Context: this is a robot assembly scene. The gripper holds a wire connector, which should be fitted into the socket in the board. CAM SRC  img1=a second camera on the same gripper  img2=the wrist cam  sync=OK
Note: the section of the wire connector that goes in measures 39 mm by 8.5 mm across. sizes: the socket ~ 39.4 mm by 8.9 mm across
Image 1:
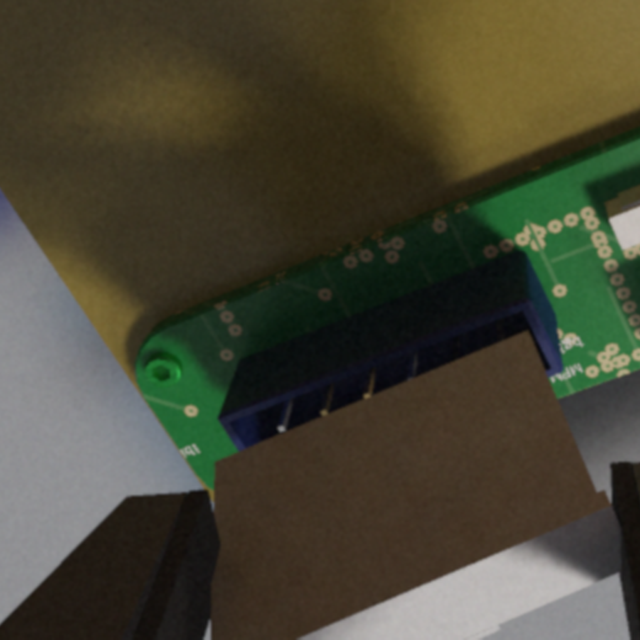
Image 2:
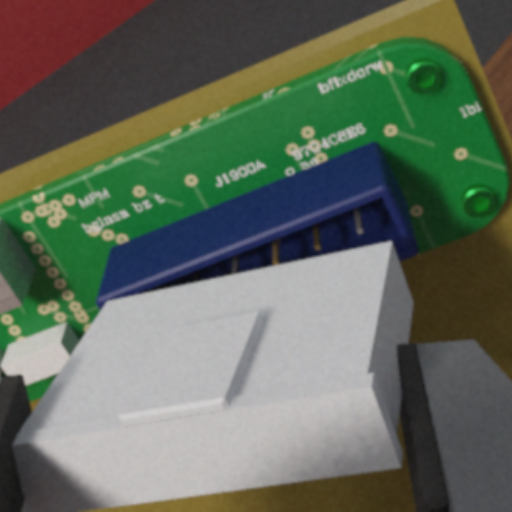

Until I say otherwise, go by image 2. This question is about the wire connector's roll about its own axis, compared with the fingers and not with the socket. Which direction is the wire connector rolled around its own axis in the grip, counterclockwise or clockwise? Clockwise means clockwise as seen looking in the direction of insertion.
Counterclockwise

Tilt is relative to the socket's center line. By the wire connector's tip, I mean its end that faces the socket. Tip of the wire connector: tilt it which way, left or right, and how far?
12° to the left

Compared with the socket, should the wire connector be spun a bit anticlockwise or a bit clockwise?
anticlockwise

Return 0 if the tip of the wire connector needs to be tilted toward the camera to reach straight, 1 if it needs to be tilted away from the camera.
0

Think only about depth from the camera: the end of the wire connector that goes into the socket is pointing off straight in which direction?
Away from the camera
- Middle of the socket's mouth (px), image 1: [388, 395]
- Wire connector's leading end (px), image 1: [385, 419]
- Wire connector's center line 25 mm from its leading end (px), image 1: [419, 595]
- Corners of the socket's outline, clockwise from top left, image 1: [228, 422], [522, 310], [551, 368], [263, 475]
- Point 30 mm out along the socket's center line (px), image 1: [362, 590]
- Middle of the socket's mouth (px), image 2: [255, 279]
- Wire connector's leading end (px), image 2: [254, 300]
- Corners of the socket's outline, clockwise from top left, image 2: [106, 305], [381, 197], [408, 251], [137, 354]
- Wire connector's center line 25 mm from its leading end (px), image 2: [198, 437]
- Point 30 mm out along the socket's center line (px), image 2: [250, 459]
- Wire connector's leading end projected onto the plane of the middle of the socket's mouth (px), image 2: [255, 279]
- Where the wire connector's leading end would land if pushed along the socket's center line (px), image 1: [388, 395]
